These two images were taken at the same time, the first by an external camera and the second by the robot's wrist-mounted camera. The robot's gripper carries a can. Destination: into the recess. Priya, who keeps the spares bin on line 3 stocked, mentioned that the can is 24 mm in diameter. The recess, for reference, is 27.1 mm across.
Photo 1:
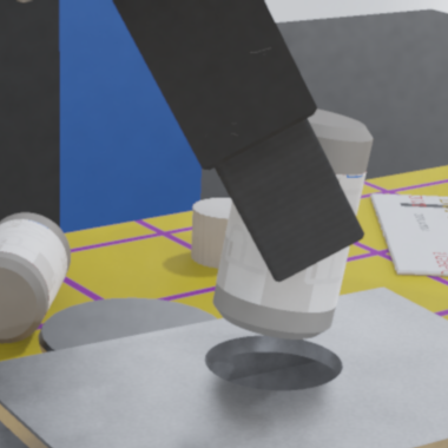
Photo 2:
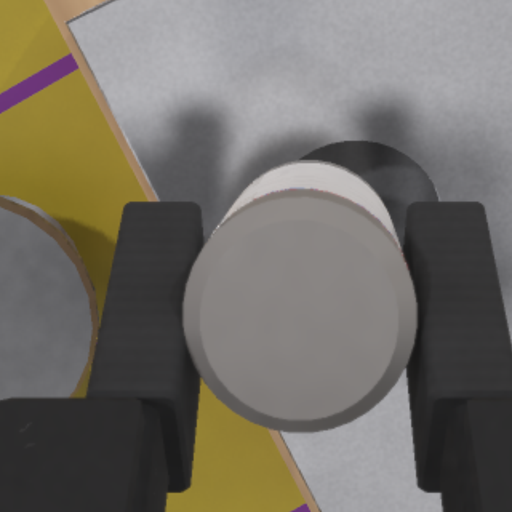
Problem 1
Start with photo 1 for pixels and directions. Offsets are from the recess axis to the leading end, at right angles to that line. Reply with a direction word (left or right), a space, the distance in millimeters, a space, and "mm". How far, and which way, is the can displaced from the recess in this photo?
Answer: left 1 mm
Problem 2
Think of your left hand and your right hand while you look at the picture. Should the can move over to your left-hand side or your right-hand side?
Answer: It should move over to the right-hand side.
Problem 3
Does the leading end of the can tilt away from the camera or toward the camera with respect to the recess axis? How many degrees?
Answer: toward, 6 degrees
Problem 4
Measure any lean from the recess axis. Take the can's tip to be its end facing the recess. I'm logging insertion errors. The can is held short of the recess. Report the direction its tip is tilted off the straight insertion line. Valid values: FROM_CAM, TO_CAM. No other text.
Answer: TO_CAM
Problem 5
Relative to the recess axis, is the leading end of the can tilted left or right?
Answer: left
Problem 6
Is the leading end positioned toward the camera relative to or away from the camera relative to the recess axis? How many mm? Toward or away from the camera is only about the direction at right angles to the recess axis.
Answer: away, 7 mm
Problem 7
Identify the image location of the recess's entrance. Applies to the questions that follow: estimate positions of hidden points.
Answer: (273, 361)
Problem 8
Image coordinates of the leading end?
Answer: (270, 321)
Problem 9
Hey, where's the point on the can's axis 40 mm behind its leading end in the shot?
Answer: (311, 123)
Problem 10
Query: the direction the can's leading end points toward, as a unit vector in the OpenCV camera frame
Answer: [-0.20, 0.93, 0.30]
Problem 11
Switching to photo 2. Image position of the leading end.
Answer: (309, 242)
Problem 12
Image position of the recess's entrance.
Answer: (354, 229)
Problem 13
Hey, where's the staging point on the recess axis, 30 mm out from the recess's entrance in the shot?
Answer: (377, 311)
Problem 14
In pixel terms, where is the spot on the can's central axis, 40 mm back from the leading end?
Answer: (299, 315)
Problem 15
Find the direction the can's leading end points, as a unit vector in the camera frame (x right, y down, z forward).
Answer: [0.03, 0.03, 1.00]
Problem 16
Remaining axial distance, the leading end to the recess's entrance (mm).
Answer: 6 mm
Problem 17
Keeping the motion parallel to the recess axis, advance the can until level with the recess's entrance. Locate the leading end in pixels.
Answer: (308, 230)
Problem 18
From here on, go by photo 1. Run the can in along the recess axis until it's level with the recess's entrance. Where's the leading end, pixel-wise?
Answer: (268, 347)
